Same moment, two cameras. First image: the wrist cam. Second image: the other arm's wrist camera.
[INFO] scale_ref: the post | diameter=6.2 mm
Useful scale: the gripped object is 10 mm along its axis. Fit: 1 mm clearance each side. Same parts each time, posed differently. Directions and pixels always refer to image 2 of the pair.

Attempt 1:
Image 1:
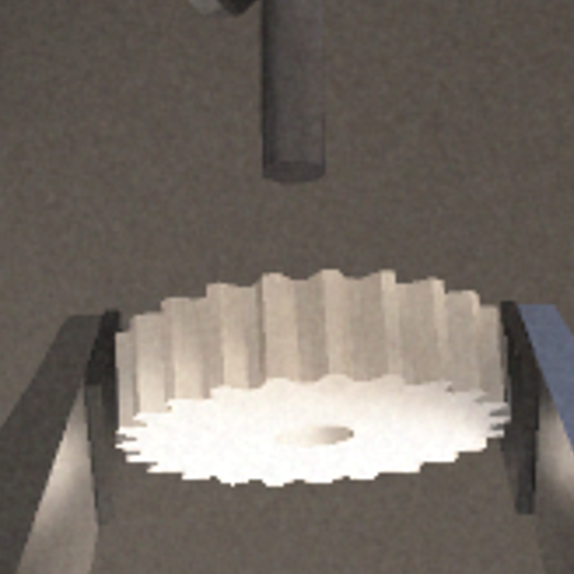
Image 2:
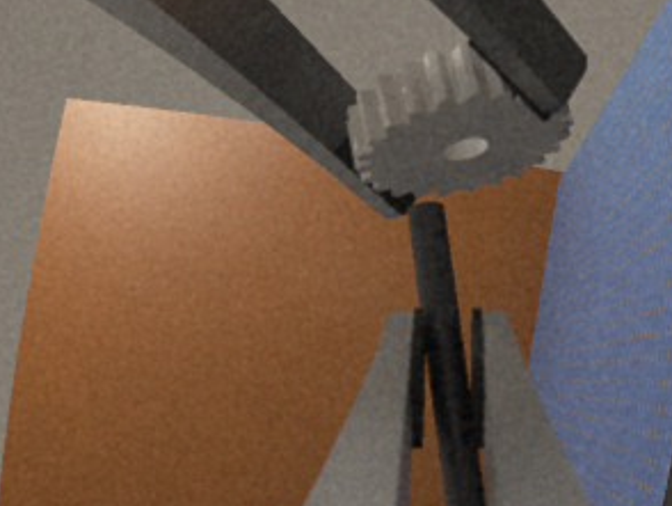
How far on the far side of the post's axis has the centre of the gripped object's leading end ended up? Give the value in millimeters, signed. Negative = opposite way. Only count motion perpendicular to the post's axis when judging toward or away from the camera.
9

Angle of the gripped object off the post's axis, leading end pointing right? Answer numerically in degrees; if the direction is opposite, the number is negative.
5

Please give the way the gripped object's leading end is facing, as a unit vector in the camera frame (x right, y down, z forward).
[0.21, 0.95, -0.22]

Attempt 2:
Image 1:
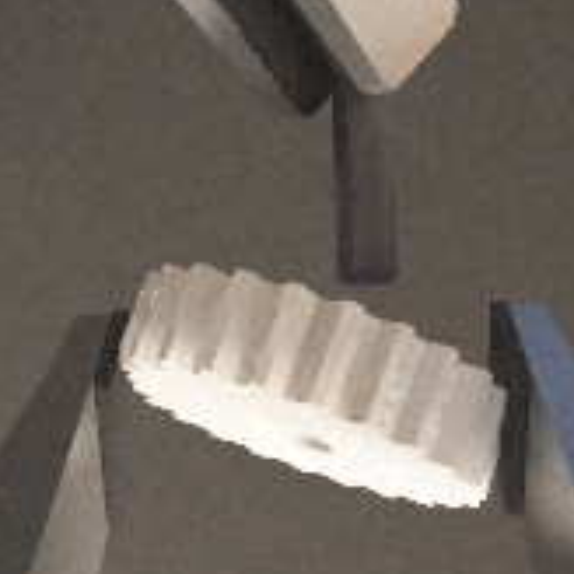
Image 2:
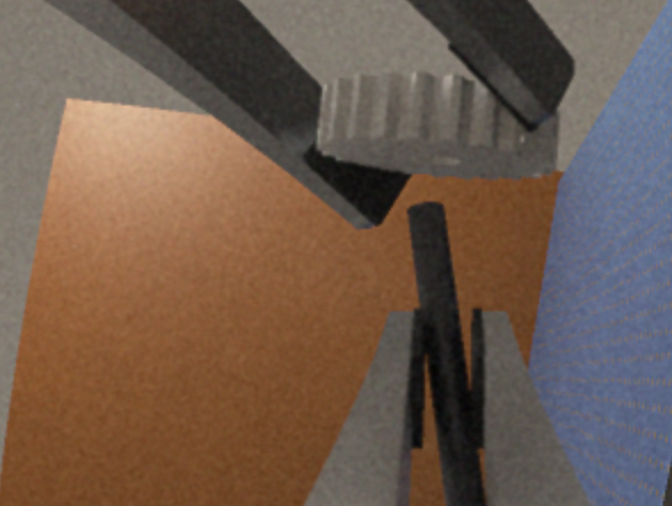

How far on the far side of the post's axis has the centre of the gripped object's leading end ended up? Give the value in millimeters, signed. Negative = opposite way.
-3

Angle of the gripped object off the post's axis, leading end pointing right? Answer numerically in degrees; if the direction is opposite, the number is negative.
-13

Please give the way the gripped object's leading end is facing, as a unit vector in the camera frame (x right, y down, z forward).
[-0.09, 0.99, 0.05]

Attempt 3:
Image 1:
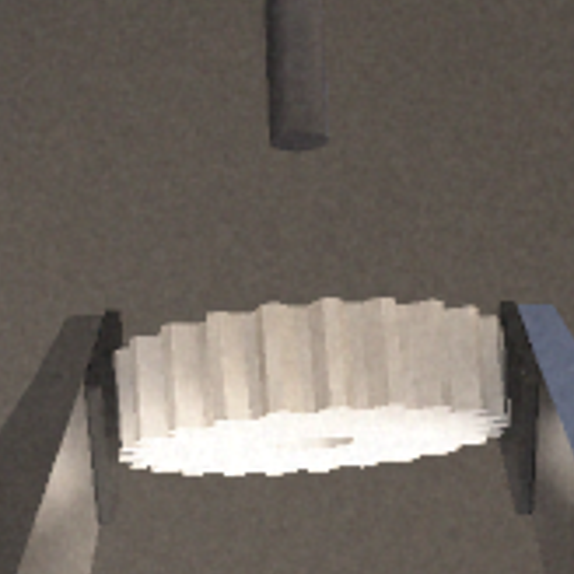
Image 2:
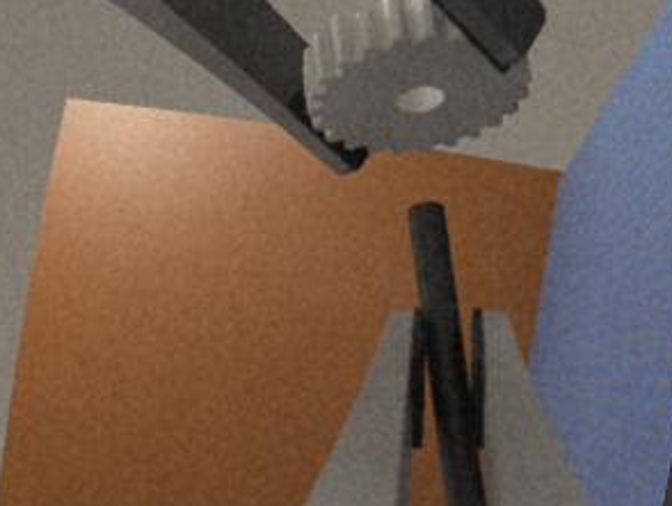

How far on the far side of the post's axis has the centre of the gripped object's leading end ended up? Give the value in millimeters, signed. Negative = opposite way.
2

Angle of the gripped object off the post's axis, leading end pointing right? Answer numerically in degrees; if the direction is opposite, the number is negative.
2

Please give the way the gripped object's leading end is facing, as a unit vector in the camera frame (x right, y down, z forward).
[0.16, 0.95, -0.27]
